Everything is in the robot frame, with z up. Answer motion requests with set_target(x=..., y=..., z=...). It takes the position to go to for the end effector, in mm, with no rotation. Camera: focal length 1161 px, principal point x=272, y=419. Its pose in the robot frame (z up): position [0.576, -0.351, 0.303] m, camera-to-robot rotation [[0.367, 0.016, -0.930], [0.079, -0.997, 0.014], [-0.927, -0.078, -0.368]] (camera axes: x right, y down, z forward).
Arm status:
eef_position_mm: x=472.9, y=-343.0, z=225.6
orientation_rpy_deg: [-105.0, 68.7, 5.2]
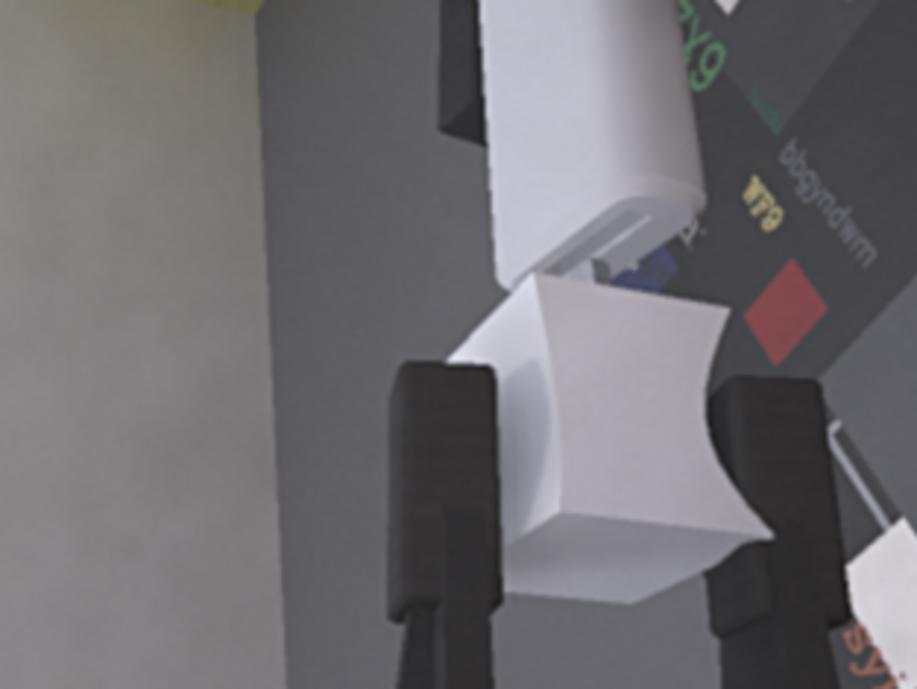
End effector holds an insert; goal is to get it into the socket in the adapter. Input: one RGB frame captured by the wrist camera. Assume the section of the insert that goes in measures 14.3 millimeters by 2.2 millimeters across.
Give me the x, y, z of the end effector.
x=472.9, y=-343.0, z=225.6
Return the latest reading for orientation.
[-105.0, 68.7, 5.2]
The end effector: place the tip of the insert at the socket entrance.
set_target(x=476.3, y=-338.4, z=224.8)
